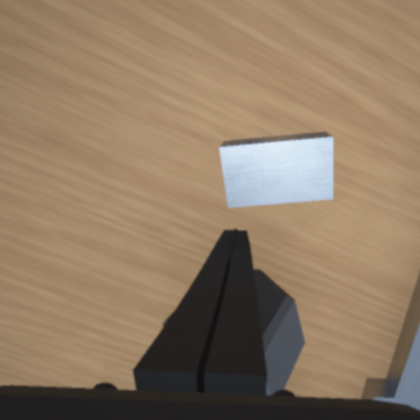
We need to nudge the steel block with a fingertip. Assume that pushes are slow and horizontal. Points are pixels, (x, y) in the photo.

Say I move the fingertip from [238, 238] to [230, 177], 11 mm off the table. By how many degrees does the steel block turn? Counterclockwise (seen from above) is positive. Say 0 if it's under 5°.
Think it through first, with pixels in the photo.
In the photo, it goes mostly up.
The center of mass is at [277, 169].
The push's line passes left of the center of mass.
Pushing up, left of the center of mass, turns it clockwise.
Answer: -33
